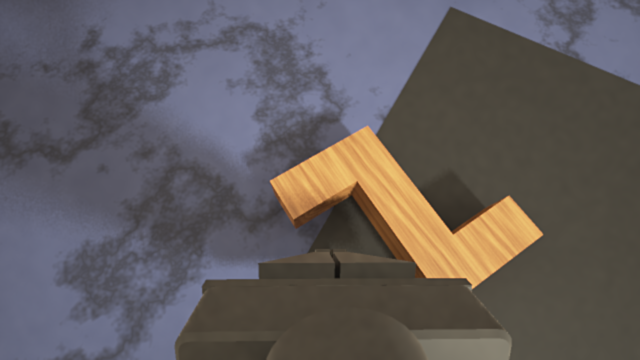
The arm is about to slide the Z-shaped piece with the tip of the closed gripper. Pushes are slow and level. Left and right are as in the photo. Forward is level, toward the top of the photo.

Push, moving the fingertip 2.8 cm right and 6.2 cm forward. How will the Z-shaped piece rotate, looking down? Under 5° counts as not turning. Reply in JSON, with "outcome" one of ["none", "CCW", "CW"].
{"outcome": "CW"}

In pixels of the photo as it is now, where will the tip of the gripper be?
(375, 151)

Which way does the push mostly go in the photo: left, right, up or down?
up

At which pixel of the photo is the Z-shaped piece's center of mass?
(397, 213)

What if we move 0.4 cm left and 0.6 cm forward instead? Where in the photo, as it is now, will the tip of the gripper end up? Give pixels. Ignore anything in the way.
(322, 245)

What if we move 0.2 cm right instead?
(333, 256)

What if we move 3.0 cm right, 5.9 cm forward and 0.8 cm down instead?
(376, 162)
